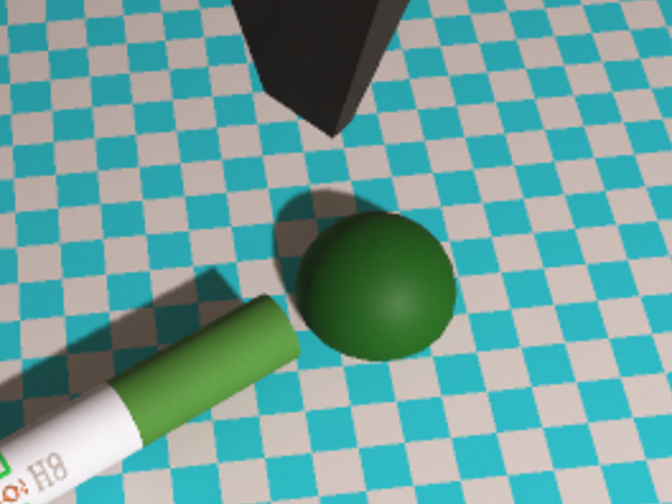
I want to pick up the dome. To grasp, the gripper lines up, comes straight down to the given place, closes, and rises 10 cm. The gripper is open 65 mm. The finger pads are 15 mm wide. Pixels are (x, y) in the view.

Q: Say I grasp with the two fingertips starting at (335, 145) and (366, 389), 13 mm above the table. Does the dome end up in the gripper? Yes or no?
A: No
